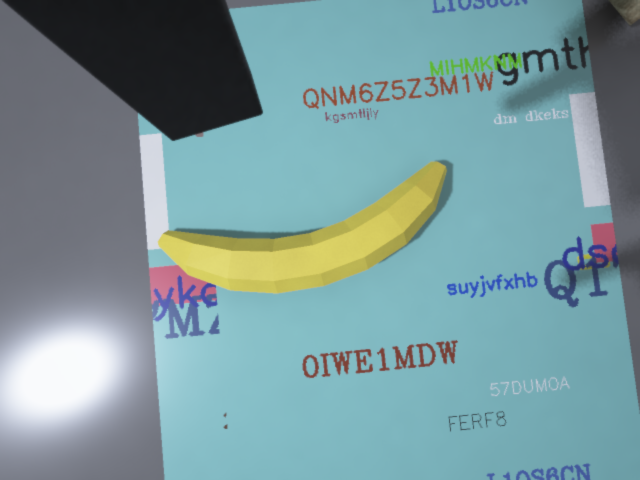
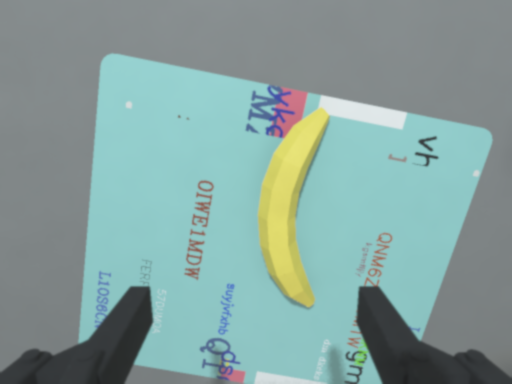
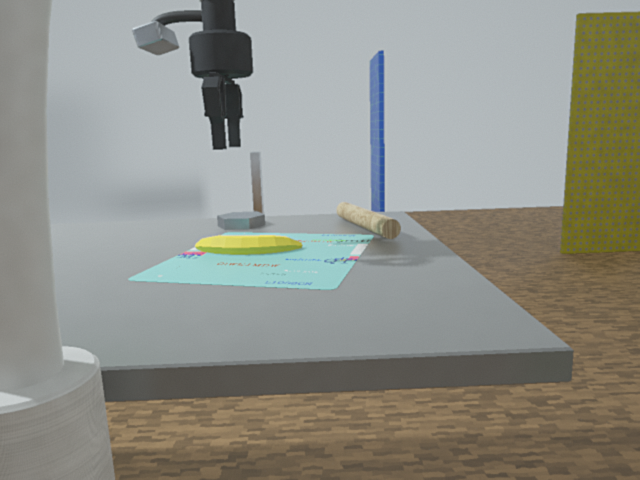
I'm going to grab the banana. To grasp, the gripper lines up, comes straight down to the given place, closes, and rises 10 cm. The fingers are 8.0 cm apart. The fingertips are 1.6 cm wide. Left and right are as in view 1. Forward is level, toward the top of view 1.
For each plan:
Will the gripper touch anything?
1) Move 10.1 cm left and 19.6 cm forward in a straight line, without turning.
No.
